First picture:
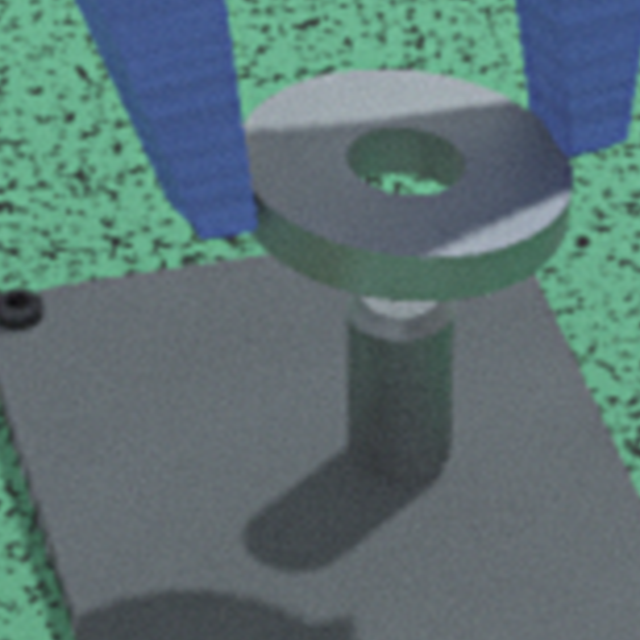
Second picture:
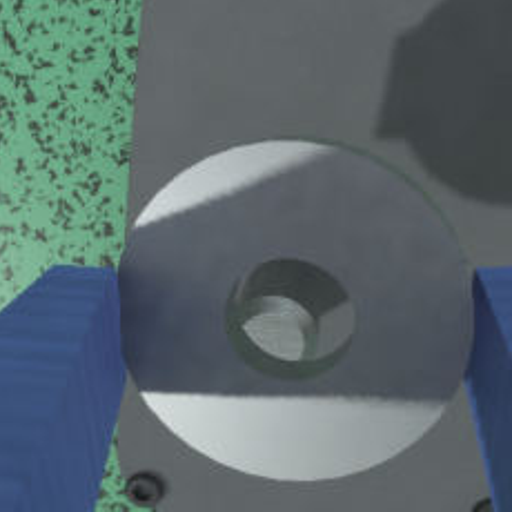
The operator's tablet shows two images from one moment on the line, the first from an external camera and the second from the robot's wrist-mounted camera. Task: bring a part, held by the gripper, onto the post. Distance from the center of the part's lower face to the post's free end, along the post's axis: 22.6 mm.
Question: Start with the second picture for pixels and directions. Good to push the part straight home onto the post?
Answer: Not yet. Tilt the part's back end 5.2° right, pivoting on its leading end. Move the part 2.3 mm left and 13.3 mm to the far side. Then slide it straight on.
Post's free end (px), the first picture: [401, 294]
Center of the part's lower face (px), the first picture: [400, 206]
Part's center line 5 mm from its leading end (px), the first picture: [405, 170]
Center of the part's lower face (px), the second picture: [297, 304]
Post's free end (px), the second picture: [270, 343]
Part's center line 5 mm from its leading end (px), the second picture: [290, 317]
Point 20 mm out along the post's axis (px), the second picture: [258, 397]
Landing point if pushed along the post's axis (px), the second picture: [303, 258]
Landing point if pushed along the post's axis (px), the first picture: [399, 362]
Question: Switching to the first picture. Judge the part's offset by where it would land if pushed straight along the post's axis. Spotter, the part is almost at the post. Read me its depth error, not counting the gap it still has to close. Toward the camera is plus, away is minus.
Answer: +13.5 mm
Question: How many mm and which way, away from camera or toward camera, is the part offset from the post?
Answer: 13.5 mm toward the camera.
